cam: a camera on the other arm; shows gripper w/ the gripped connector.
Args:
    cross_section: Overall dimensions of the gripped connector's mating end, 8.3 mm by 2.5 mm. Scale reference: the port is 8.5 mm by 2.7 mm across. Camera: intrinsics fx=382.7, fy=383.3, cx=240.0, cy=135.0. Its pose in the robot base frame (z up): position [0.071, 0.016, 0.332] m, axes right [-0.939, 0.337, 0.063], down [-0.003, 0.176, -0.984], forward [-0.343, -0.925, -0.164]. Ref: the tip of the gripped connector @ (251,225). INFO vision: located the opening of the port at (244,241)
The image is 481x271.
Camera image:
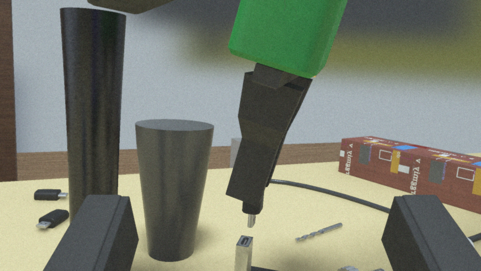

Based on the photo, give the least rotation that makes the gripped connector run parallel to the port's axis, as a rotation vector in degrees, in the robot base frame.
[-3, 2, 0]
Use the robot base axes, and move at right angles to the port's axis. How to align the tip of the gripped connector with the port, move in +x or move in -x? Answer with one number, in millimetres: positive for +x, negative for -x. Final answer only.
2.0
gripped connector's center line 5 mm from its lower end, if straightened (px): (252,214)
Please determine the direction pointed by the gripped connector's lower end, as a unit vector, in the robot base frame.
[0.04, 0.06, -1.00]
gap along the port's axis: 8.3 mm
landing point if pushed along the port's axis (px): (250,242)
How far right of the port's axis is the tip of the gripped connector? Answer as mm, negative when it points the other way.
2.5
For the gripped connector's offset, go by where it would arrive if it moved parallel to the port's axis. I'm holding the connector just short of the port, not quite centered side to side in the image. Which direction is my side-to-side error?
Rightward.
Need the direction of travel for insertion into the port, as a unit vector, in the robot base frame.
[0.00, 0.00, -1.00]
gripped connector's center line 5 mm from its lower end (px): (252,214)
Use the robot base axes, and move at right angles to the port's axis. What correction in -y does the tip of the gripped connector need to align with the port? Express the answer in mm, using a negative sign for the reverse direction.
1.6
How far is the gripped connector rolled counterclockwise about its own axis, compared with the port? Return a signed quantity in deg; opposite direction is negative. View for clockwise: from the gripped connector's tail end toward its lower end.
0.0
